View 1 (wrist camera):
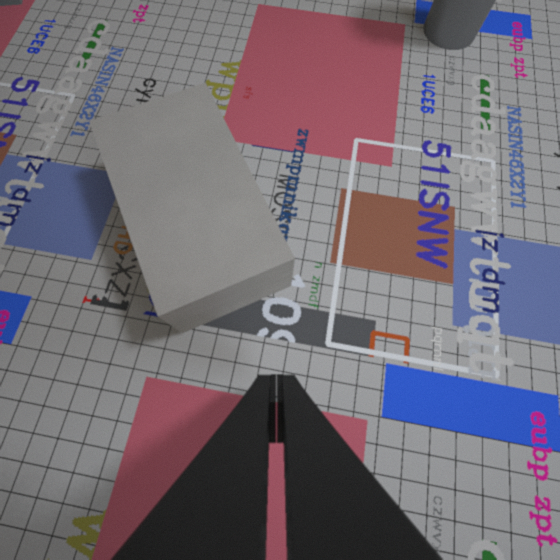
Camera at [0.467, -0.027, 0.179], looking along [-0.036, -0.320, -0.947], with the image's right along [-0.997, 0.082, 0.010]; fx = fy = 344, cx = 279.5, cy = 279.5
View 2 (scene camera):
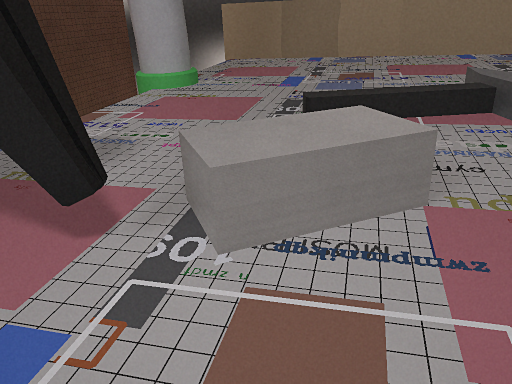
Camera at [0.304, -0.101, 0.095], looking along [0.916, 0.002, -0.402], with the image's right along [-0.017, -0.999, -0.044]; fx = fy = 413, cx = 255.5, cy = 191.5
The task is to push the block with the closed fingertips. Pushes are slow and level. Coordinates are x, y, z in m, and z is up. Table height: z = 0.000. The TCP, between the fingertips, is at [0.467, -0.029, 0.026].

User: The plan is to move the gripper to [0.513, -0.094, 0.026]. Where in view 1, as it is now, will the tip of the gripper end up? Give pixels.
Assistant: [170, 258]

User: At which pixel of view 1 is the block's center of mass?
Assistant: [194, 206]

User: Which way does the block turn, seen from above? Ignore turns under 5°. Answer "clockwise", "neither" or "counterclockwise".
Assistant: clockwise

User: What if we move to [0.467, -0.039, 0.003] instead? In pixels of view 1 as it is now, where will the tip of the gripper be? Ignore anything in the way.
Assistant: [274, 371]
